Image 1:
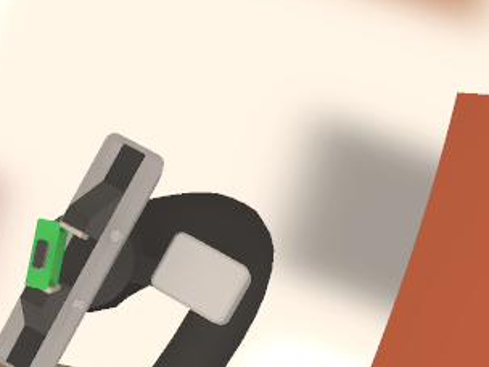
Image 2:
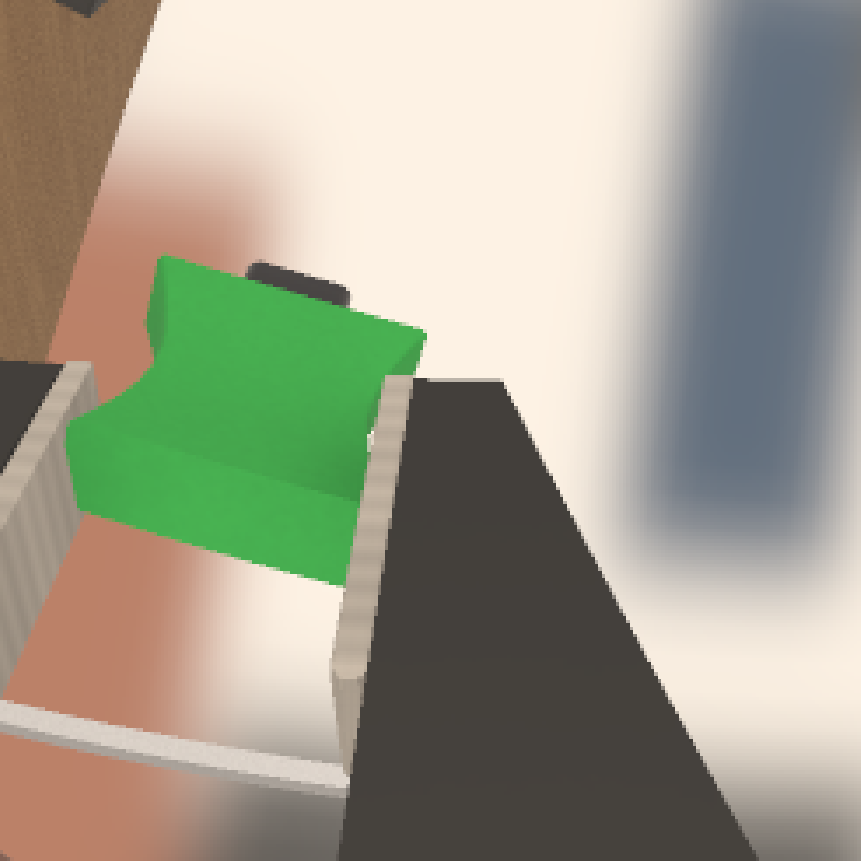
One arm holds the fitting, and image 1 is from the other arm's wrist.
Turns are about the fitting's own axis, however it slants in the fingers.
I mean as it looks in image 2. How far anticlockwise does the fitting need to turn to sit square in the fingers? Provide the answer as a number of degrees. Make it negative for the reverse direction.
17
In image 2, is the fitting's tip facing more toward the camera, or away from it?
away
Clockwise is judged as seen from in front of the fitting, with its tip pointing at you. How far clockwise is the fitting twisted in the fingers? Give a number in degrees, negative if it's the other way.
-17
